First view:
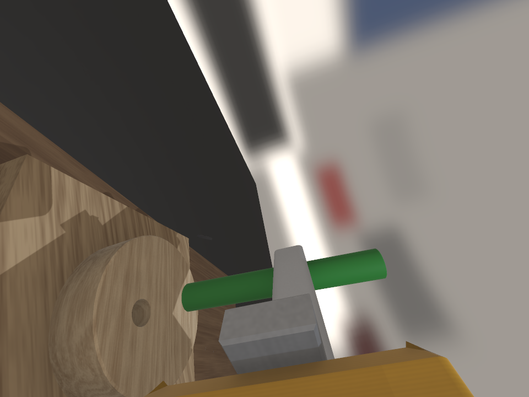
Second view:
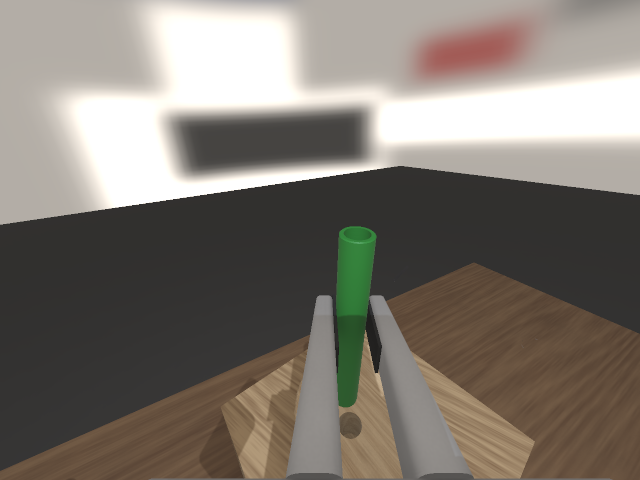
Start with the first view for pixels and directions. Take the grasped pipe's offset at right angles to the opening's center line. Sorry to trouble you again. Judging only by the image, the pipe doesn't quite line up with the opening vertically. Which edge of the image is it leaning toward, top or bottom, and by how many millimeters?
Top, 0.9 mm
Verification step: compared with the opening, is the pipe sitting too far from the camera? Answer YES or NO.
NO
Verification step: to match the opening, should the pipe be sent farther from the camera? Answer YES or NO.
YES
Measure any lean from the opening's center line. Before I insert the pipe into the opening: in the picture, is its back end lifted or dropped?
Dropped
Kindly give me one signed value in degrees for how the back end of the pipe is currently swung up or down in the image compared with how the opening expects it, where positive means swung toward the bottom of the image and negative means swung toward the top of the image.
+5°
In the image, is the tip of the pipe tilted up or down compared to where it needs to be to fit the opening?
up
